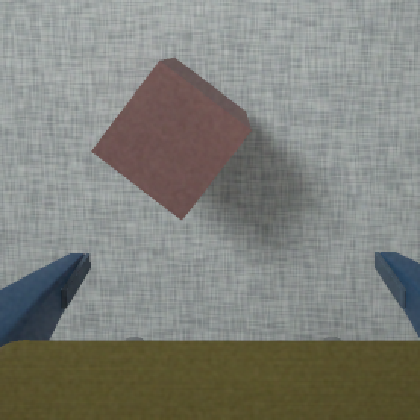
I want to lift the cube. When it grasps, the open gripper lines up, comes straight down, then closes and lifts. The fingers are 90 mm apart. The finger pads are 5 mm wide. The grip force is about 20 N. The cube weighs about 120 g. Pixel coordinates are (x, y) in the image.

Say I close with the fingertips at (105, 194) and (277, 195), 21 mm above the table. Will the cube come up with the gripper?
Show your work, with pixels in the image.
Way in: clear.
The fingers overlap it by 30 mm from their tips.
They meet a corner or a slope.
That's too steep for friction to hold.
Answer: No
